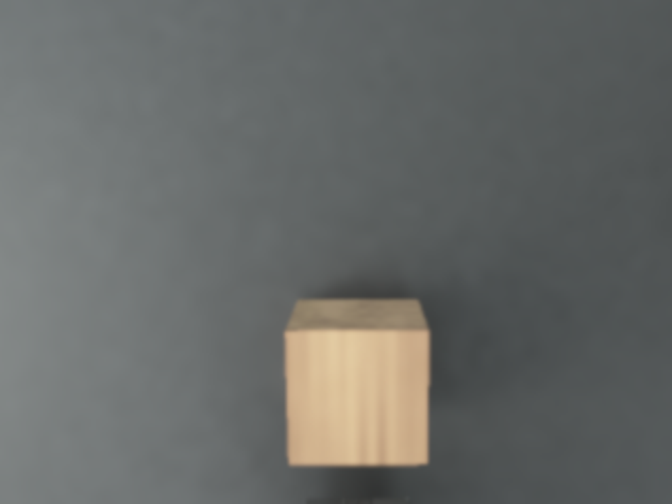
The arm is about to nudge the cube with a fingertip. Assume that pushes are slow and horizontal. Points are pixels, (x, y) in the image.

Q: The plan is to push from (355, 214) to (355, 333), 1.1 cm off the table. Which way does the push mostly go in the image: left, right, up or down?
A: down

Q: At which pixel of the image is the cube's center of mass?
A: (357, 376)

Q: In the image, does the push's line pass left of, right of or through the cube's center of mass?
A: Through it

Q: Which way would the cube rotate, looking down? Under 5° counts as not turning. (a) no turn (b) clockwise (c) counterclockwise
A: a
